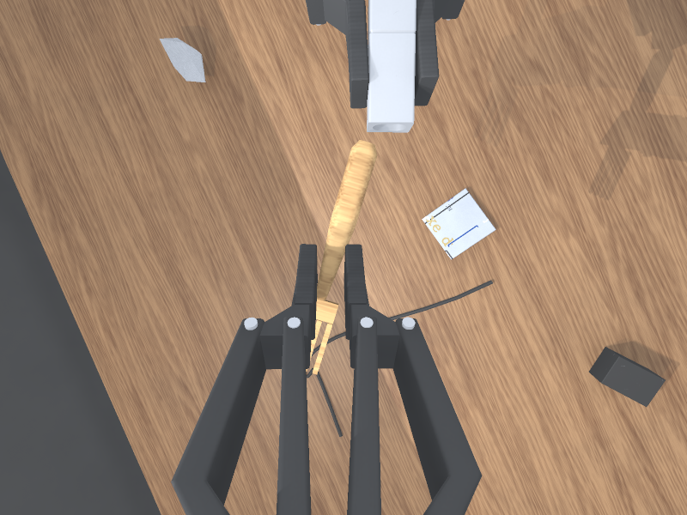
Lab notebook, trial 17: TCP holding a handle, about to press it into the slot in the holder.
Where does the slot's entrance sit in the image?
(389, 127)
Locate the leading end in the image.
(367, 142)
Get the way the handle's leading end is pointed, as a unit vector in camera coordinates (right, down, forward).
[0.29, -0.94, -0.19]
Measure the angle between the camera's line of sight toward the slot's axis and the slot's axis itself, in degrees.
75
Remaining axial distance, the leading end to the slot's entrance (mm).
7 mm
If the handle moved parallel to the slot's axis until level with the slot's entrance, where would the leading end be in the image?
(367, 126)
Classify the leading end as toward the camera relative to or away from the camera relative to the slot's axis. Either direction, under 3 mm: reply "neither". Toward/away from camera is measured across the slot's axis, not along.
neither
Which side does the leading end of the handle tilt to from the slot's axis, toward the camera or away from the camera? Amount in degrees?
7 degrees toward
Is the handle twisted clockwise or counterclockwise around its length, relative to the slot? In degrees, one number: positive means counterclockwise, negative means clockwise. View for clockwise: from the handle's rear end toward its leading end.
0
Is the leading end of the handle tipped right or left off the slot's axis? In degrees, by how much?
17 degrees right
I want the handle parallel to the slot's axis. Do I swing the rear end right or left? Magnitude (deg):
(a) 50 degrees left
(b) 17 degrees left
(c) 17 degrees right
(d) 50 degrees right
c
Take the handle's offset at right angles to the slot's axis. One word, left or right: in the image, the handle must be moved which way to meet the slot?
right
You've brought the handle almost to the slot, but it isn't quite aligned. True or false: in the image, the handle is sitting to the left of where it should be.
True
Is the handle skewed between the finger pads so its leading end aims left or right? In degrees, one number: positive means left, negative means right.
-16
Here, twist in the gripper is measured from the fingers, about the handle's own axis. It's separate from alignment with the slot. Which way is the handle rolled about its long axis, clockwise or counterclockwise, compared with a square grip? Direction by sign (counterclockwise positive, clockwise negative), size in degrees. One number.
+4
